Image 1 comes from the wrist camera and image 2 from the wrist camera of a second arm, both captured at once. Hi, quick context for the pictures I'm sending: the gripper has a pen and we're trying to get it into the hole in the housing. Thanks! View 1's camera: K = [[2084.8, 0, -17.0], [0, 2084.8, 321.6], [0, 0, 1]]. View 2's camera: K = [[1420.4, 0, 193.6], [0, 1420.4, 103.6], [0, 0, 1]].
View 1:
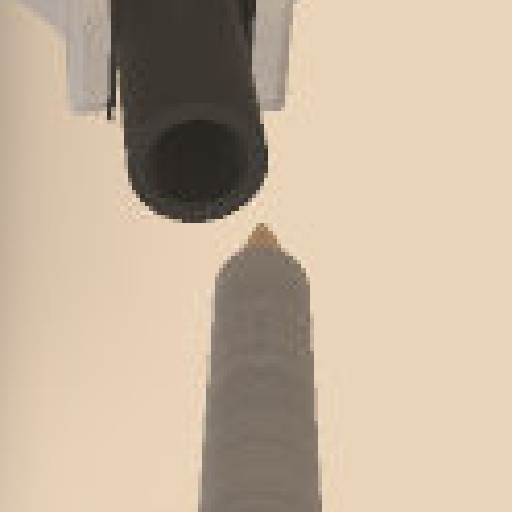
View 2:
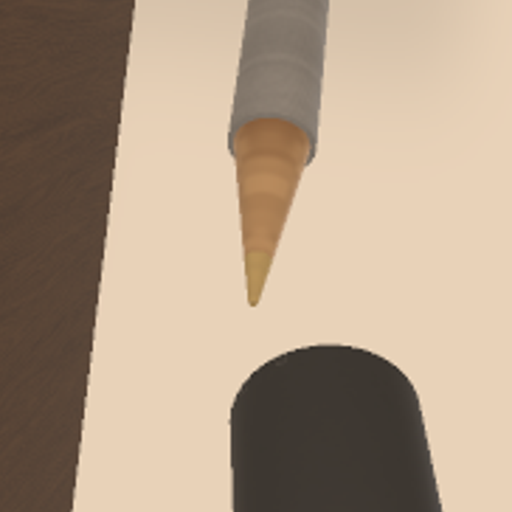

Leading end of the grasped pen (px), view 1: (262, 226)
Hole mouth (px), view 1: (198, 165)
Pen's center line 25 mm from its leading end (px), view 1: (261, 310)
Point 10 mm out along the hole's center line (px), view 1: (206, 216)
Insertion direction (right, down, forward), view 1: [0.00, -0.59, 0.81]
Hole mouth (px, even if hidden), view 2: (324, 417)
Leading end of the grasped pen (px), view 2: (253, 303)
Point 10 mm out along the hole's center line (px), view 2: (315, 339)
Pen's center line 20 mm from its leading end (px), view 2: (272, 143)
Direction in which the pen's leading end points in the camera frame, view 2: [-0.12, 0.69, -0.71]
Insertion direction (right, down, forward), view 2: [0.00, 0.48, -0.88]
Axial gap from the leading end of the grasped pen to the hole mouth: 13.7 mm
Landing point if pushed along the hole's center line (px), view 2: (259, 406)
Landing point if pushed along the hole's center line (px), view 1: (248, 155)
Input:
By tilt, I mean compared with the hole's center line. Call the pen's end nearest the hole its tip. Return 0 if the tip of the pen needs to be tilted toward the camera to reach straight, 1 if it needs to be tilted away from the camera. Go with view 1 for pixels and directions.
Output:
0
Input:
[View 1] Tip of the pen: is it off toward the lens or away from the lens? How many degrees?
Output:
Away from the lens, 17°
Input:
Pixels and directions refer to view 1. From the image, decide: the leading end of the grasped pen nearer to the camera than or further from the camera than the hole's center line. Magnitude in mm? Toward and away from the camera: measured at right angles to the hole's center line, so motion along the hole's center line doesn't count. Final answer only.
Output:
0.1 mm nearer
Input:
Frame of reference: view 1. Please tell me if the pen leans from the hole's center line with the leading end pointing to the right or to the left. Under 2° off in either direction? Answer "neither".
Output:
Right
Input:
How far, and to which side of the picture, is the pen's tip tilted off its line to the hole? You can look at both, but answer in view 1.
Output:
4° to the right
